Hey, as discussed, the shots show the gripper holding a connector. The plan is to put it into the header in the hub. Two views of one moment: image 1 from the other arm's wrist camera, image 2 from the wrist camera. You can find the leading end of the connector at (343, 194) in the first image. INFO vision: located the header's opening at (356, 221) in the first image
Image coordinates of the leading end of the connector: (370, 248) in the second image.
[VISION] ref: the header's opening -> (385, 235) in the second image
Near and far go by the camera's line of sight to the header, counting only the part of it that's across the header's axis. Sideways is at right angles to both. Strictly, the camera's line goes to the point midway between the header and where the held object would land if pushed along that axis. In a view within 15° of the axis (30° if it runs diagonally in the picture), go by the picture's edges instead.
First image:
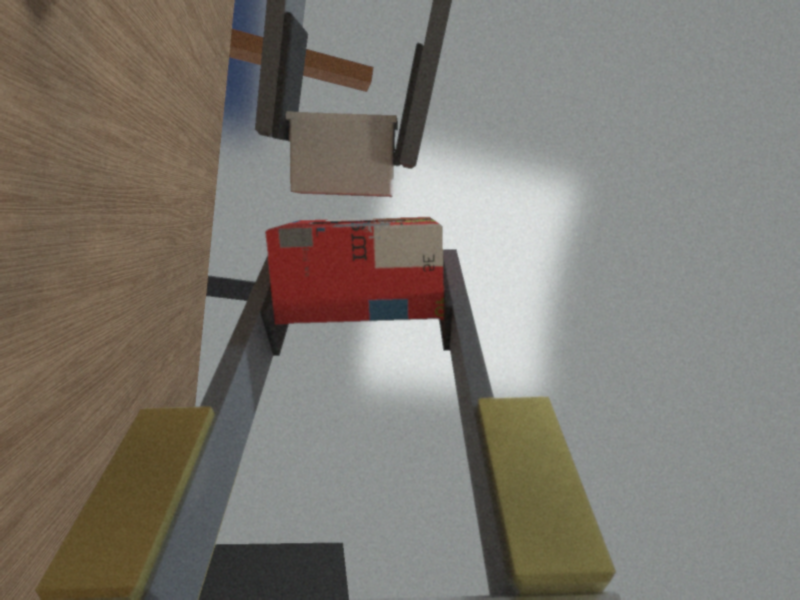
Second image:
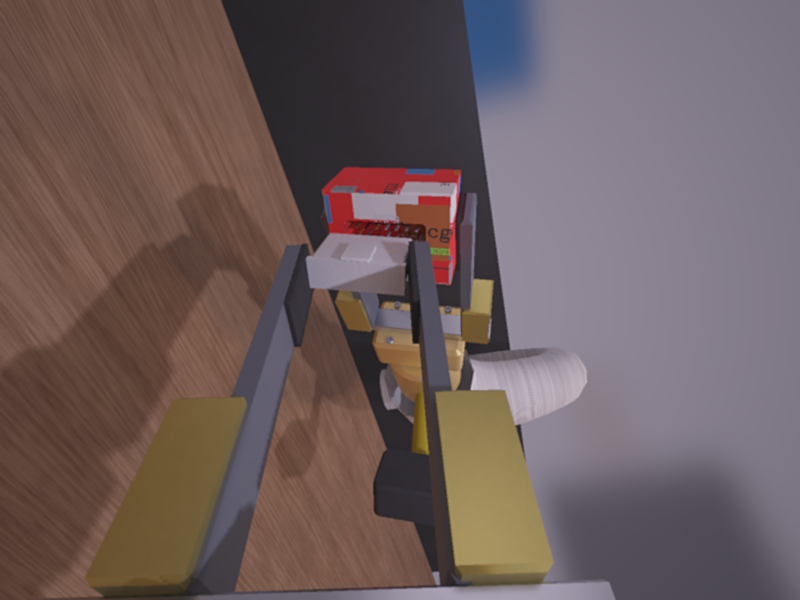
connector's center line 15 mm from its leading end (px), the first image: (343, 146)
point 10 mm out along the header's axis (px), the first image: (355, 190)
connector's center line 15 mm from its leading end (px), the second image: (361, 265)
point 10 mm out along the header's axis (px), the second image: (378, 247)
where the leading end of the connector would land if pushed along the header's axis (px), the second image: (376, 238)
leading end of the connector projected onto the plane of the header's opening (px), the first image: (344, 222)
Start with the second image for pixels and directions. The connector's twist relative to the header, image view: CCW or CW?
CW
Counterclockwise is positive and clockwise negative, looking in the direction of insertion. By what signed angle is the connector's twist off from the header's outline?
-2°
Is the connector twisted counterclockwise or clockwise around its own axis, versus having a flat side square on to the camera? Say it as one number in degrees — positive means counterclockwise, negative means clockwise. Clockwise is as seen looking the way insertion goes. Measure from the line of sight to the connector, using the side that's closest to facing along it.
26
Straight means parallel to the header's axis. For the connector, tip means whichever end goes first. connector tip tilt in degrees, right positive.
-2
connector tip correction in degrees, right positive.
2
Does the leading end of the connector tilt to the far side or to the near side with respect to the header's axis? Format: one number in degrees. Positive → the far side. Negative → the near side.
5
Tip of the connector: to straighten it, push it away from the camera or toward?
Toward
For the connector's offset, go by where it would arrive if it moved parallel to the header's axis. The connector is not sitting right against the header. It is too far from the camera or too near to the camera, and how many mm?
Too far from the camera, by 3 mm.
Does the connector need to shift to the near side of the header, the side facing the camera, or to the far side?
near
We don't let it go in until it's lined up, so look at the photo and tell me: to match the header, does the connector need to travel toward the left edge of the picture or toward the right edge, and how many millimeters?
Toward the right edge, 3 mm
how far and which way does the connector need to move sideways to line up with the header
3 mm right
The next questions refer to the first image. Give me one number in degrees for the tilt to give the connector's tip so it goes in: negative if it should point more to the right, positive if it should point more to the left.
-4°
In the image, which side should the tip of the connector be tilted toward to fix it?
Right
